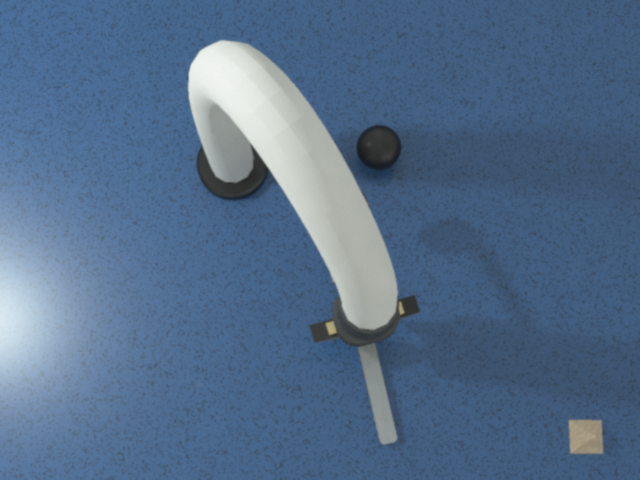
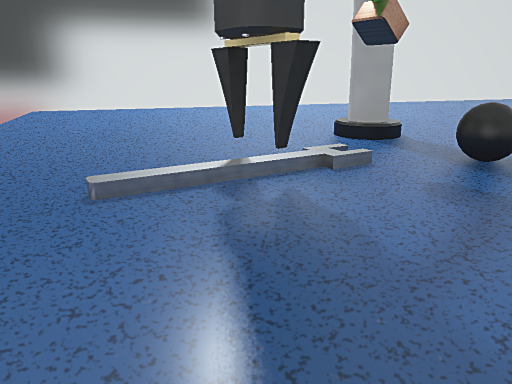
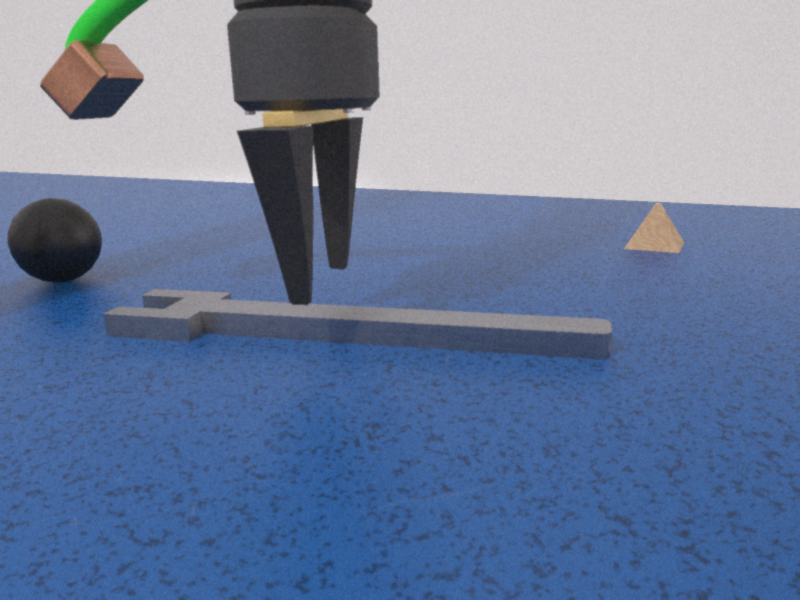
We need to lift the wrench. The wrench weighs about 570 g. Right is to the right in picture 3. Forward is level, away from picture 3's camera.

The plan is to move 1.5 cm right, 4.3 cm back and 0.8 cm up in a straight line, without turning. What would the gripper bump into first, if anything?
Nothing
